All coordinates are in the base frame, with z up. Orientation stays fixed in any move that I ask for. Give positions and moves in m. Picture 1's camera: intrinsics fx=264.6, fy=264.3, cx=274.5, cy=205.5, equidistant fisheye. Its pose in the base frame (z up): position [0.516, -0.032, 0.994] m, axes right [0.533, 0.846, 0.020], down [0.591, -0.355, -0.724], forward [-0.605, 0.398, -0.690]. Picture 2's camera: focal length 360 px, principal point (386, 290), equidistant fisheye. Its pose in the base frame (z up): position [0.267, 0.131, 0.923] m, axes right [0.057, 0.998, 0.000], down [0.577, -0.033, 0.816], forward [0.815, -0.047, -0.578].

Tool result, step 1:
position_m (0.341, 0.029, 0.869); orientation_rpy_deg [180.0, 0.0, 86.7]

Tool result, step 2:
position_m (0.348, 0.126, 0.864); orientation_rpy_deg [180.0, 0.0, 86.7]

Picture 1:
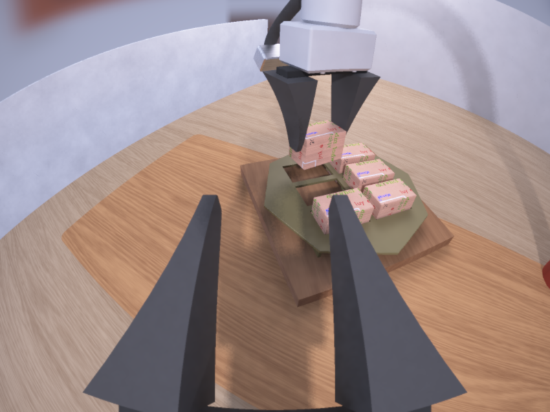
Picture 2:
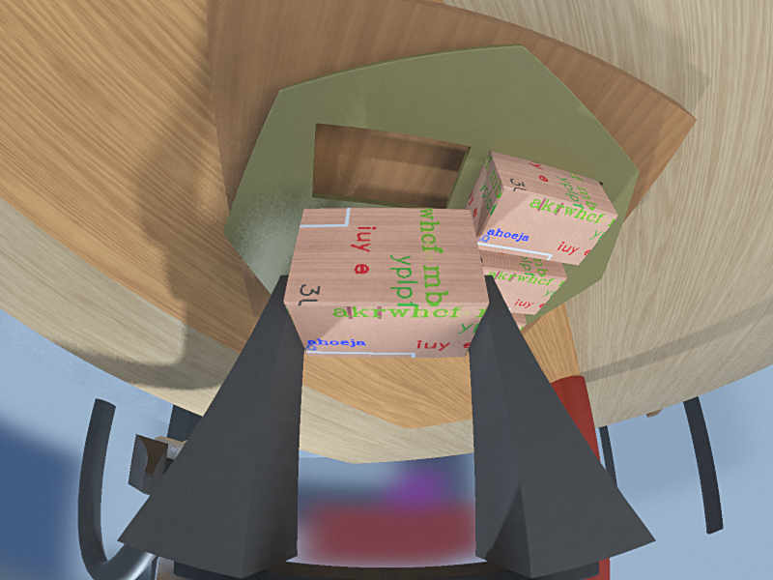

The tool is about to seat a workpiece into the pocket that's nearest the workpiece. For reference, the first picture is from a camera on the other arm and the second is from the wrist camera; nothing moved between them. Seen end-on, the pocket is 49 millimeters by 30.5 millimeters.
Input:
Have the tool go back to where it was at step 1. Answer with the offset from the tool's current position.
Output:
(-0.007, -0.097, 0.005)
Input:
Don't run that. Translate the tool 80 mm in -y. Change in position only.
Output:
(0.000, -0.080, 0.000)
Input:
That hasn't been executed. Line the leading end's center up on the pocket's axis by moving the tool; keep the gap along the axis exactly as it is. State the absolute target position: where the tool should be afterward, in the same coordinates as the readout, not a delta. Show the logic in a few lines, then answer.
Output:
Now at (0.348, 0.126, 0.864)
Move by (-0.010, 0.001, 0.000)
x: 0.348 - 0.010 = 0.338
y: 0.126 + 0.001 = 0.127
z: 0.864 + 0.000 = 0.864
So: (0.338, 0.127, 0.864)
